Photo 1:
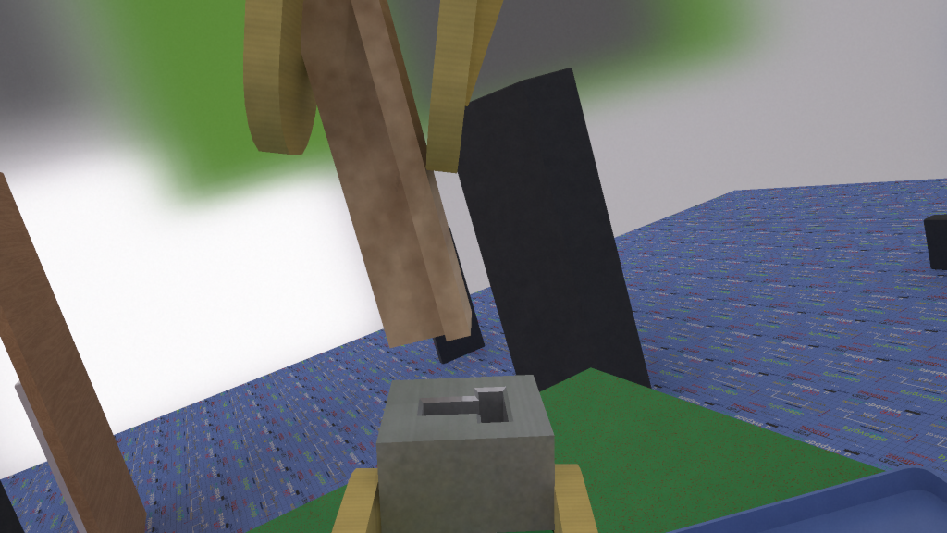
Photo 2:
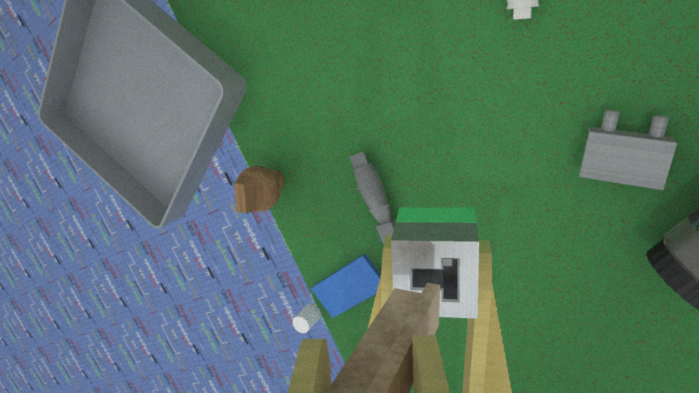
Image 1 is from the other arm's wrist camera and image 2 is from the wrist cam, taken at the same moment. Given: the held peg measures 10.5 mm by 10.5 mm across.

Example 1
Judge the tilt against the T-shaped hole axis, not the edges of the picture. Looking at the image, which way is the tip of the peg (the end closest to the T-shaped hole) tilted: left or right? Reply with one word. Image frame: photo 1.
right
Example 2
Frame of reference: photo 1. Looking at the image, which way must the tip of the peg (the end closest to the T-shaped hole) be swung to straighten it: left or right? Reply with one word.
left
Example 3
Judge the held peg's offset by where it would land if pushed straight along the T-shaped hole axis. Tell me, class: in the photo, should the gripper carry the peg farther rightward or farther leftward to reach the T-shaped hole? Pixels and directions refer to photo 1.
It should carry it farther rightward.
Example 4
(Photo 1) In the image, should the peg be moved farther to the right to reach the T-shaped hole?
Yes
